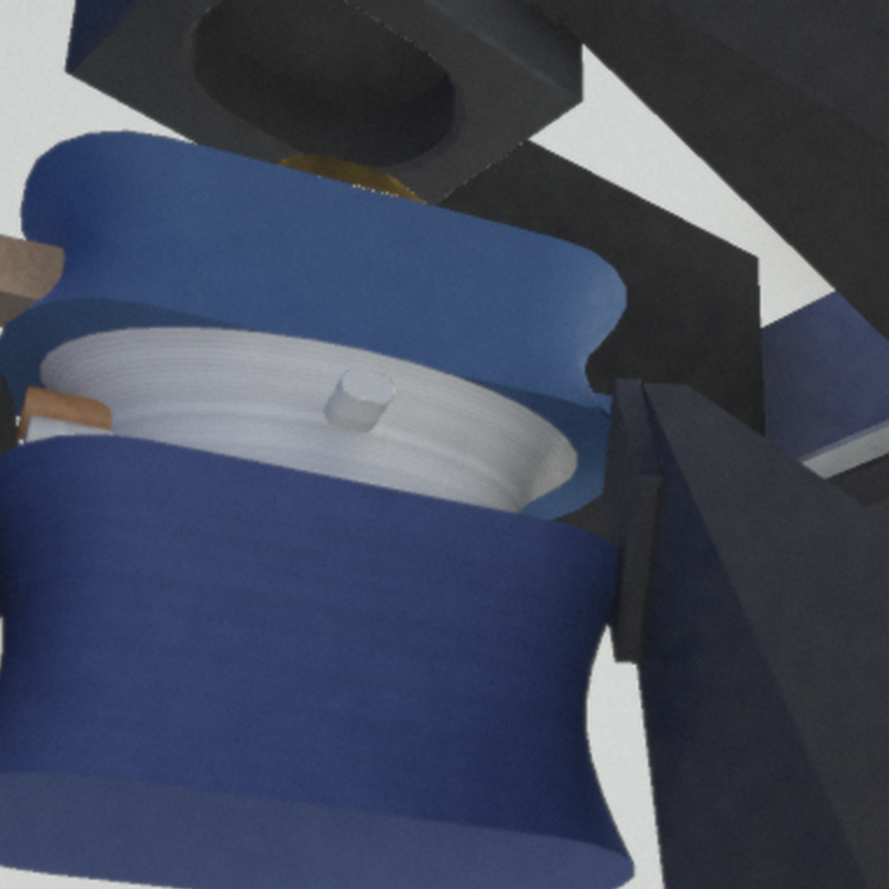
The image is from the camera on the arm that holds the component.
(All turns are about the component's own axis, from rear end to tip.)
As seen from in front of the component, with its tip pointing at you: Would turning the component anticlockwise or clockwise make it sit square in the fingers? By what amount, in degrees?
clockwise, 19 degrees

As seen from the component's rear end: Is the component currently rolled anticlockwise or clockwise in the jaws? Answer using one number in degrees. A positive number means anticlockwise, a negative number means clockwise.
-19
